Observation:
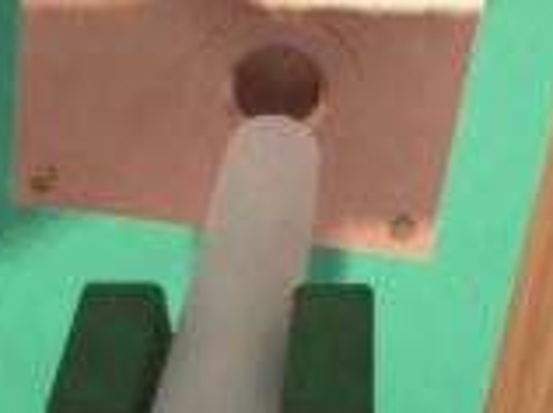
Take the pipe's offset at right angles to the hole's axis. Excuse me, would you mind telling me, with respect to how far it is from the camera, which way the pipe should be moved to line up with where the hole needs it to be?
Nearer the camera
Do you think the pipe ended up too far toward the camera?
No
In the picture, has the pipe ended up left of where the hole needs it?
No
